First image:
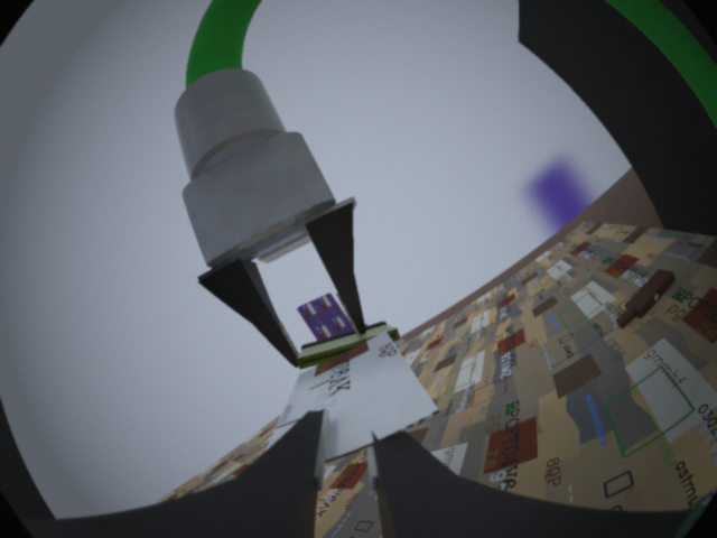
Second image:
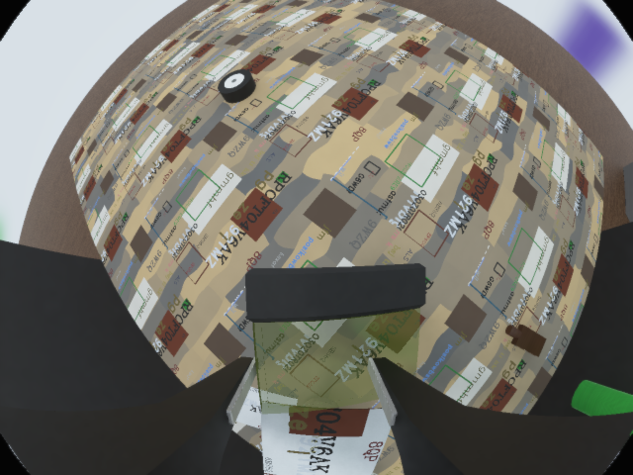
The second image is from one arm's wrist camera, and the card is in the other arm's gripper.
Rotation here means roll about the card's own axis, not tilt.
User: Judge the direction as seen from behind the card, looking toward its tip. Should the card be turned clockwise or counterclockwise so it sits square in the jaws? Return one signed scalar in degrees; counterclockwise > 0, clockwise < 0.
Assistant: -27
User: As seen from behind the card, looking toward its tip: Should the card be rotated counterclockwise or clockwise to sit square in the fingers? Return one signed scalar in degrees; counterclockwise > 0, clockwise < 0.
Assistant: -27
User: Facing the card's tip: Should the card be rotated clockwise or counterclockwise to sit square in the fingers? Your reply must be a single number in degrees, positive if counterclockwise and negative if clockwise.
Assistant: 27
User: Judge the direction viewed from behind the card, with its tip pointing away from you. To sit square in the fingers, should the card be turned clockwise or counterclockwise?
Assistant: clockwise
